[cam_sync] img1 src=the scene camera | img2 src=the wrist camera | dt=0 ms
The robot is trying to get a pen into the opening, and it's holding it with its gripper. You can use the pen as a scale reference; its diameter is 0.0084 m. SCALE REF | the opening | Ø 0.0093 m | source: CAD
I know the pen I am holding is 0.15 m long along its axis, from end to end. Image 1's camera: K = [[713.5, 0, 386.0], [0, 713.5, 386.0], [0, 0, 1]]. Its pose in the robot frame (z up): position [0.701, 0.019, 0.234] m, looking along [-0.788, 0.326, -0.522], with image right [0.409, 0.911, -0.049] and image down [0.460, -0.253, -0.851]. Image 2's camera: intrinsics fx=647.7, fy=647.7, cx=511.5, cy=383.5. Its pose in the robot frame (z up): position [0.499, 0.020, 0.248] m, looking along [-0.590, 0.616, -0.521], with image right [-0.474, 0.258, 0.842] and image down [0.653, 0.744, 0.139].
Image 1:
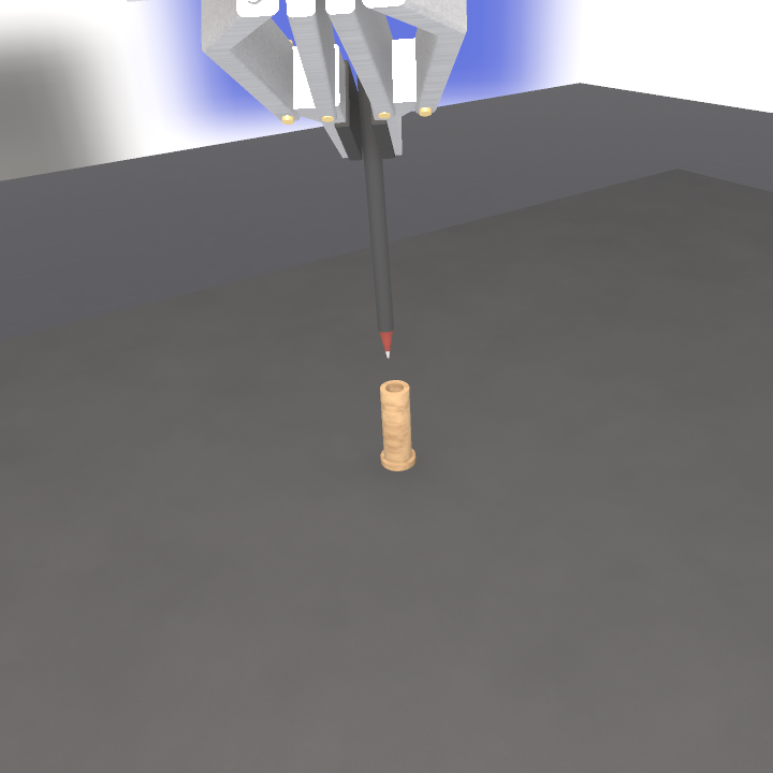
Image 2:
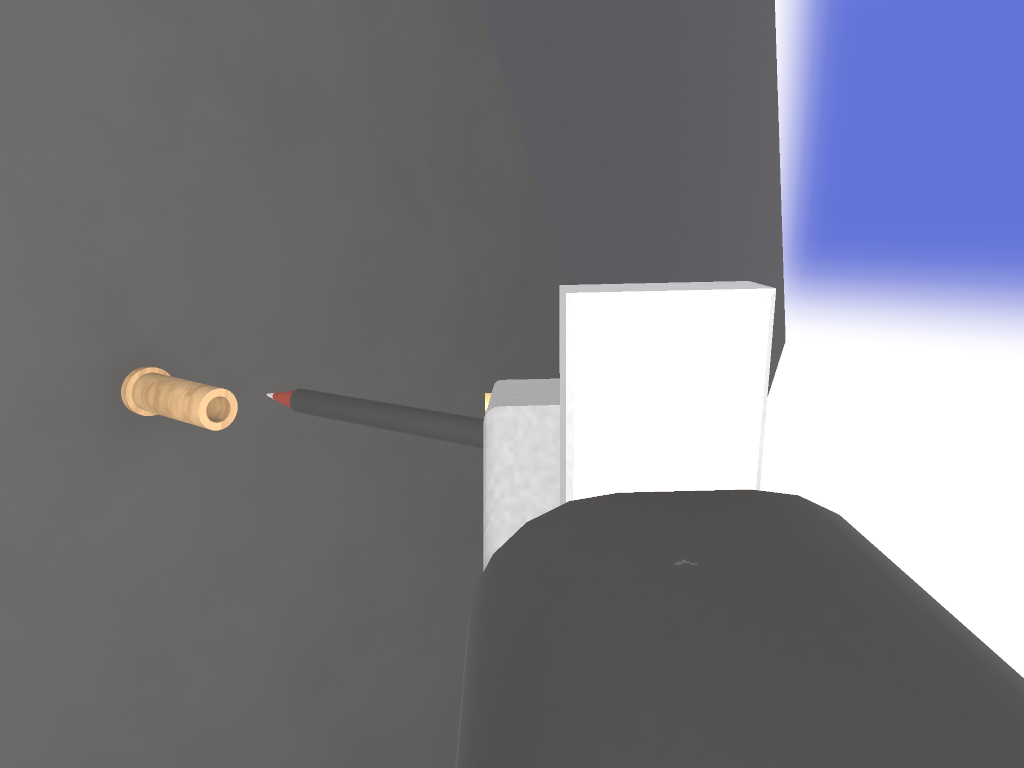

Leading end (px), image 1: (388, 357)
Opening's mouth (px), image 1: (394, 387)
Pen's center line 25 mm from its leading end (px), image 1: (384, 313)
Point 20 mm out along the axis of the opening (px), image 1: (392, 352)
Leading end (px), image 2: (267, 394)
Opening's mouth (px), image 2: (218, 409)
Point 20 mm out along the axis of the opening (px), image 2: (255, 419)
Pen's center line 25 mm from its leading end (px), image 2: (317, 403)
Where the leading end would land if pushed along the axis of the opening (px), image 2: (249, 390)
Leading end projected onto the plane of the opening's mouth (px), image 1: (389, 374)

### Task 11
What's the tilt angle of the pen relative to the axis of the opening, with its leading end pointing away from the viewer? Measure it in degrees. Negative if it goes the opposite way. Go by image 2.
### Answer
-1

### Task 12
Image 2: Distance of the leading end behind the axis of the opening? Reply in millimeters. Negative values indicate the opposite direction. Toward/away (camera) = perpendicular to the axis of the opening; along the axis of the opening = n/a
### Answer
+10

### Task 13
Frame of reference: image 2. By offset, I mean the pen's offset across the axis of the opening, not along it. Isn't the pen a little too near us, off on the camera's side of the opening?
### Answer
No
